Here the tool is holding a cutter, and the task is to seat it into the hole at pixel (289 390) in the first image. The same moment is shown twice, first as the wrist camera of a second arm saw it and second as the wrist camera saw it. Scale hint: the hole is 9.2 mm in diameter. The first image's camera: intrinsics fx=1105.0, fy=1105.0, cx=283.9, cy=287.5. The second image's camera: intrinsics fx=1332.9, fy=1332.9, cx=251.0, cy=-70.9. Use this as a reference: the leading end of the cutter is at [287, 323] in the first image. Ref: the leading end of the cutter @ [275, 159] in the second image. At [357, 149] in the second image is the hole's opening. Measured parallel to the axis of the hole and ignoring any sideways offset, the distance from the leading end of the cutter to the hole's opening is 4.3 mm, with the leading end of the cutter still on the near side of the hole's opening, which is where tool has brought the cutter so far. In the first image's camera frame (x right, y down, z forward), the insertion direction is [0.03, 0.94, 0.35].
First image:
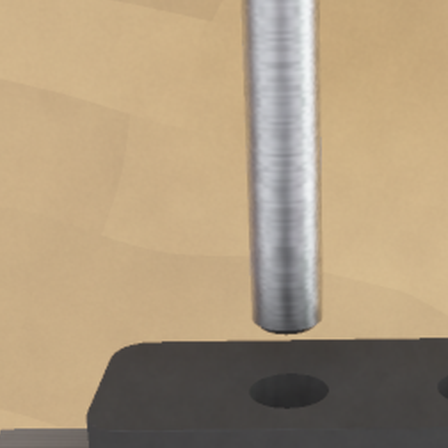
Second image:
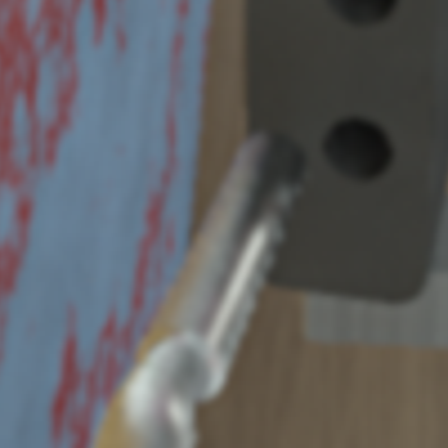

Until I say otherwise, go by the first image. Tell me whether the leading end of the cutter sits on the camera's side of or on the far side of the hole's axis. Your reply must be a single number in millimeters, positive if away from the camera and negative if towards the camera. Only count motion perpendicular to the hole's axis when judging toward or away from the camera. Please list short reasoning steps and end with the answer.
The first image: leading end at [287, 323], hole at [289, 390]
The second image: leading end at [275, 159], hole at [357, 149]
Let g be the gap along the axis, d the offset away from the first image's camera, and s the offset to the right in the first image
s ≈ 0.0 mm
In the first image it looks 8.2 mm out along the axis: 0.9 g + 0.44 d = 8.2
In the second image it looks -9.3 mm across the axis (right is positive): -0.95 d - 0.32 s = -9.3
Solving: g = 4.3 mm, d = 9.8 mm
So: 9.8
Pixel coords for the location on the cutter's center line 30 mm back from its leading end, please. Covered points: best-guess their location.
[282, 77]
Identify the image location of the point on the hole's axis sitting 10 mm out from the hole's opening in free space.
[286, 309]
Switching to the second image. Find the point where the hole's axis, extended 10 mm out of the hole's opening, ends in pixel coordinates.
[343, 188]
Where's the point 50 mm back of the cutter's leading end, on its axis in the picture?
[155, 418]
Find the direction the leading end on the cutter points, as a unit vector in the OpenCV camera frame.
[0.24, -0.32, 0.92]
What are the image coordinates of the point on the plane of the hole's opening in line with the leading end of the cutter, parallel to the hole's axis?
[282, 143]
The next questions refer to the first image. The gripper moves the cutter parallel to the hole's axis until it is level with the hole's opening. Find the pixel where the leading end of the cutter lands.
[288, 355]
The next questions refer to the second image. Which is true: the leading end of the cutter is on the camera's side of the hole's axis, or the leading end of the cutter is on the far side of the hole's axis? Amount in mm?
far side, 3.6 mm
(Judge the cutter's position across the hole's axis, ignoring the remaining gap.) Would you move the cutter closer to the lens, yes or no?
Yes
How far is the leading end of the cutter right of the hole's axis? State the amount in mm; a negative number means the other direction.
-9.1
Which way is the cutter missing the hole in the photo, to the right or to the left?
It's missing it to the left.
